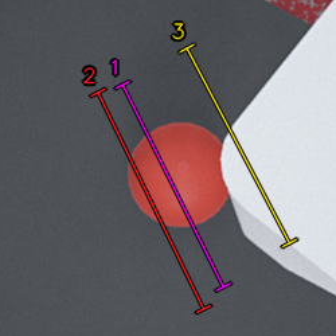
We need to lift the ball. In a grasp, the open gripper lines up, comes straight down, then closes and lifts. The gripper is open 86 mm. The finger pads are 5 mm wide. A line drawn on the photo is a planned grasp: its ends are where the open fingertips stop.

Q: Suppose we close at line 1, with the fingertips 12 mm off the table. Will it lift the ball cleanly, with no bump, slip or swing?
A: Yes.
